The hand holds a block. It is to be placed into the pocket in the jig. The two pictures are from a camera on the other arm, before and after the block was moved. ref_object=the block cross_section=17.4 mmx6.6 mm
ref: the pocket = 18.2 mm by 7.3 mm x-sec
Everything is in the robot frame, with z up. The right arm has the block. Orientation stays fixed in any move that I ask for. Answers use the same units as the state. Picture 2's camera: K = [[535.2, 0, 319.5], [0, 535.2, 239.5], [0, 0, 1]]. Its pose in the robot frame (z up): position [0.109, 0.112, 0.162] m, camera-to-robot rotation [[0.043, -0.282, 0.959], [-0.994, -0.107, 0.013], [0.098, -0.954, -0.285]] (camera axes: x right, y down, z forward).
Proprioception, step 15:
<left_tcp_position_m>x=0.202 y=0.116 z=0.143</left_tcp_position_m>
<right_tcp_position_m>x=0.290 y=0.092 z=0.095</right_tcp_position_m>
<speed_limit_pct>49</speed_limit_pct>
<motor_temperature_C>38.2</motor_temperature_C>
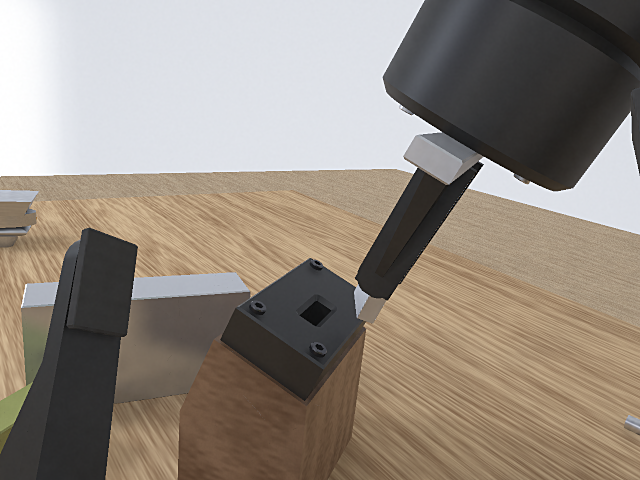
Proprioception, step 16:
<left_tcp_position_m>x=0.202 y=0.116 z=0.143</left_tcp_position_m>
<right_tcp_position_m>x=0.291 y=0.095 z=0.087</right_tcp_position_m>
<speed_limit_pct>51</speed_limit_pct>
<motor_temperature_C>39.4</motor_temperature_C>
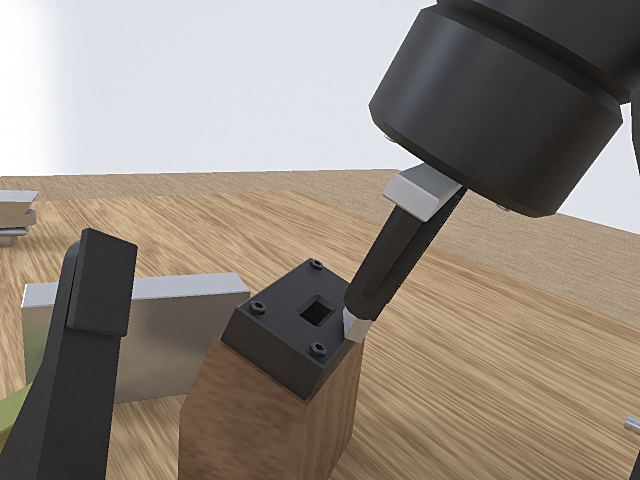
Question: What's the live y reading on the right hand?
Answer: 0.095 m
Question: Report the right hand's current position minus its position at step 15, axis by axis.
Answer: x=0.001 y=0.003 z=-0.008
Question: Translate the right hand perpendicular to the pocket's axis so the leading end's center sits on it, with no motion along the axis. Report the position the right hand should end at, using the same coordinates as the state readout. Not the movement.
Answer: x=0.295 y=0.108 z=0.092
